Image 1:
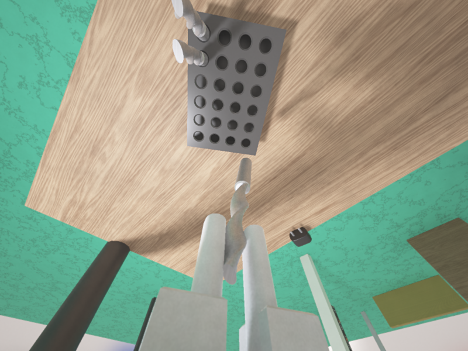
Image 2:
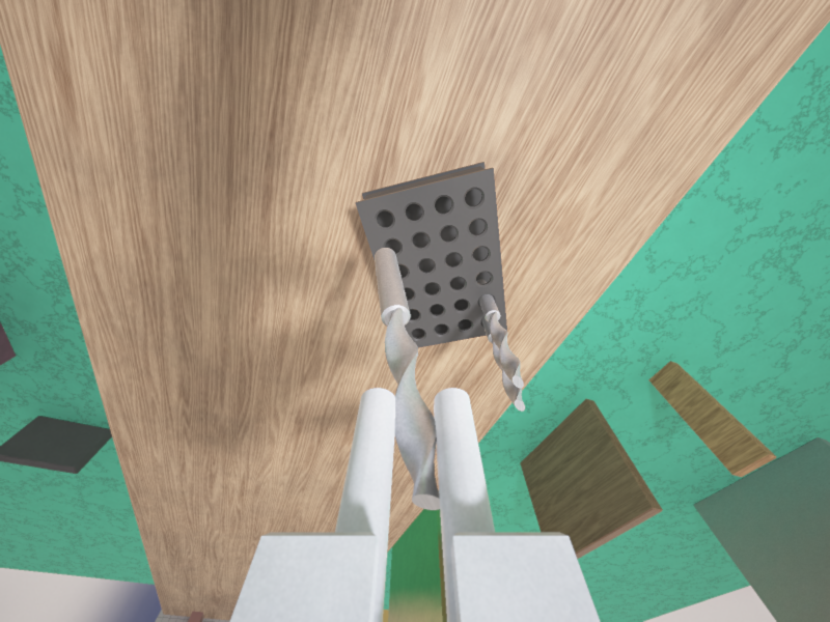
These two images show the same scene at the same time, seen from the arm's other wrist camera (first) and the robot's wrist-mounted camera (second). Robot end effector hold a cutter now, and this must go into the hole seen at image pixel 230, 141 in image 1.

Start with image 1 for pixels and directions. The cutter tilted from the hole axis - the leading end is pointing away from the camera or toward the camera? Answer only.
Away
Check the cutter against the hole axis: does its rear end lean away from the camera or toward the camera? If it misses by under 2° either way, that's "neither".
Toward
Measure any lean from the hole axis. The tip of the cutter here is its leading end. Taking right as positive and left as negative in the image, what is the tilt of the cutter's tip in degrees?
6°
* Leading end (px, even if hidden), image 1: [246, 162]
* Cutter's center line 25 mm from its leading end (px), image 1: [244, 171]
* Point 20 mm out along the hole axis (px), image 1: [230, 146]
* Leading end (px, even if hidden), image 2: [385, 256]
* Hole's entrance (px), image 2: [413, 213]
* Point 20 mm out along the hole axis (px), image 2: [413, 220]
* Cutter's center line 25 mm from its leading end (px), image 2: [389, 278]
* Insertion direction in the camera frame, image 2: [0.00, -0.55, 0.84]
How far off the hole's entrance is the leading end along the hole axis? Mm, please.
Hard to tell from this far: probably 60 to 85 mm. A closer look would settle it.
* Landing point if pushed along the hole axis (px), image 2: [392, 222]
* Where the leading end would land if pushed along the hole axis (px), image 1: [243, 140]
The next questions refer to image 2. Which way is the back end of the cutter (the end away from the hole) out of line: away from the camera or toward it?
Away from the camera
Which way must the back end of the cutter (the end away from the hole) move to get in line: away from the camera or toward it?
Toward it
